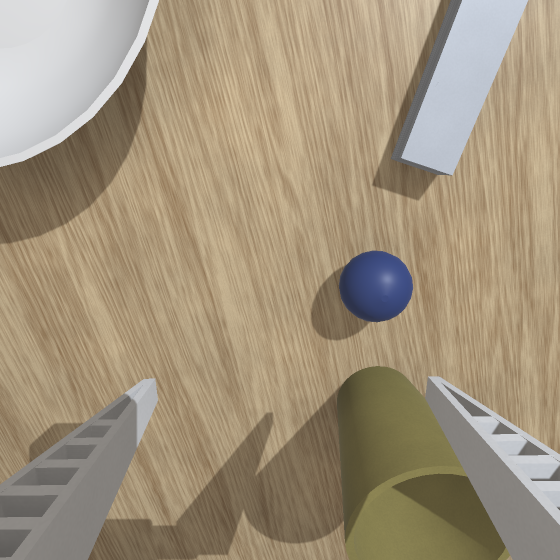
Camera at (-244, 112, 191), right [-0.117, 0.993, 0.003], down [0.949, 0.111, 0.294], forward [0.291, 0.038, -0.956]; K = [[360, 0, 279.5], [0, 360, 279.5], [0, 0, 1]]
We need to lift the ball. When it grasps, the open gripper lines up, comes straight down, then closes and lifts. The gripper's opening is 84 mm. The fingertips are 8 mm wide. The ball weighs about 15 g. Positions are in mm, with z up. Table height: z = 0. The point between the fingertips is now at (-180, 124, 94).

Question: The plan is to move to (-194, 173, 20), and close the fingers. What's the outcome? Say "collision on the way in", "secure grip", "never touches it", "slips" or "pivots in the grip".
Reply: secure grip

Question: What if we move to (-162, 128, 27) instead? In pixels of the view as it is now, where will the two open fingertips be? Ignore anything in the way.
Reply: (207, 342) and (374, 341)
